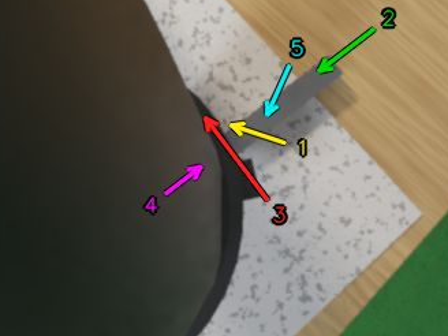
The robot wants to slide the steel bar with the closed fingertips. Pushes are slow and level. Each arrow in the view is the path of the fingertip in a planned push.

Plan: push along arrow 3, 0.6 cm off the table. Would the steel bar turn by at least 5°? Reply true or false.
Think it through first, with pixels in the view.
The push goes from (267, 199) to (206, 118).
In the view, it goes mostly up.
The center of mass is at (266, 117).
The push's line passes left of the center of mass.
Pushing up, left of the center of mass, turns it clockwise.
Answer: true
